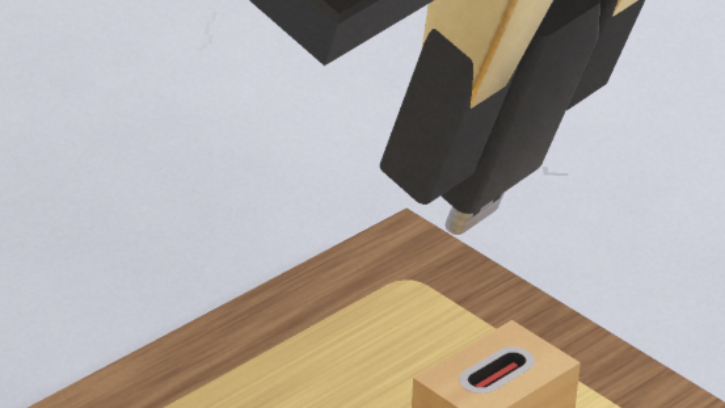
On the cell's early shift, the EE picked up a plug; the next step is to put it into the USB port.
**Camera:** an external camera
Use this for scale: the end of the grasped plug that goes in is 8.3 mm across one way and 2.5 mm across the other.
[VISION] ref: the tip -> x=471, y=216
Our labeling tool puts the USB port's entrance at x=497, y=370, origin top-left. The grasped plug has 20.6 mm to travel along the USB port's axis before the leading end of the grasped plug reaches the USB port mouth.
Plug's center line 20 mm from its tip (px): x=521, y=98
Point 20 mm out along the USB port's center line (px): x=508, y=232
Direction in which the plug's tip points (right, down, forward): [-0.23, 0.61, 0.76]
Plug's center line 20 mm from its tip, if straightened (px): x=481, y=66
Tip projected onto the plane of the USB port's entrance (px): x=461, y=357

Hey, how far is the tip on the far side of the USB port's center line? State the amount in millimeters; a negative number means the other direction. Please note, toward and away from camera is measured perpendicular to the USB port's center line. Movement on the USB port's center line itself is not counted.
1.9

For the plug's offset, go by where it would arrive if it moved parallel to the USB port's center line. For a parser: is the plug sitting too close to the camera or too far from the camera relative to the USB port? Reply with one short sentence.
It is too far from the camera.

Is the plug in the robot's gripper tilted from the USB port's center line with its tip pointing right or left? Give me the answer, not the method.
Left

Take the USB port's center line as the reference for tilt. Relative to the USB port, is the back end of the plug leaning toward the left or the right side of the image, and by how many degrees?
Toward the right side, 13 degrees

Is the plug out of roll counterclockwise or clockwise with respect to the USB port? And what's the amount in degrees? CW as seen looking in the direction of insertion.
Counterclockwise, 5°

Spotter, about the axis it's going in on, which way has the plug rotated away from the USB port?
Counterclockwise

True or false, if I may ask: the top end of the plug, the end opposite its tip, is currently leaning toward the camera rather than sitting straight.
True

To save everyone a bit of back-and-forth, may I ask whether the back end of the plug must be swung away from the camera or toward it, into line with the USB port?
Away
